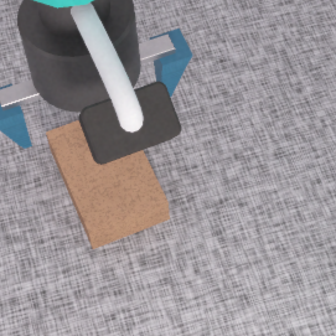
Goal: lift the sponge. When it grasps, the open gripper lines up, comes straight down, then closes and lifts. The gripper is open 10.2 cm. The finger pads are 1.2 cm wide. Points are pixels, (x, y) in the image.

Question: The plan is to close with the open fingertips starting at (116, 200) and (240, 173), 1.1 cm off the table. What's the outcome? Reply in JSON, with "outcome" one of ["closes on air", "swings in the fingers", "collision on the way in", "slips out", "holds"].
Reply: {"outcome": "collision on the way in"}
